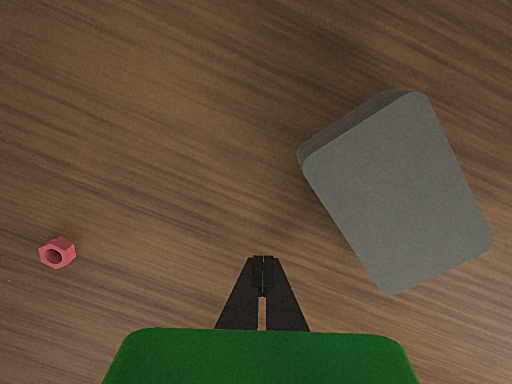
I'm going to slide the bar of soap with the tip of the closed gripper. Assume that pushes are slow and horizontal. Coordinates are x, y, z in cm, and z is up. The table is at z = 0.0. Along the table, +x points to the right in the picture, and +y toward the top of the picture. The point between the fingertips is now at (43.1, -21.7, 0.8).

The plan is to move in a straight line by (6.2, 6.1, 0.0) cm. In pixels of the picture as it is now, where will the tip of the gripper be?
(386, 160)

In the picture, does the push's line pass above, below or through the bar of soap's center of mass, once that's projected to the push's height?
Above it

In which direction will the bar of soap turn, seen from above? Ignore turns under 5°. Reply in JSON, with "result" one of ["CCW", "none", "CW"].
{"result": "CW"}

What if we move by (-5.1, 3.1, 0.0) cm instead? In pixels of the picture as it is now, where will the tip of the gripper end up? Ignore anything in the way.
(171, 212)
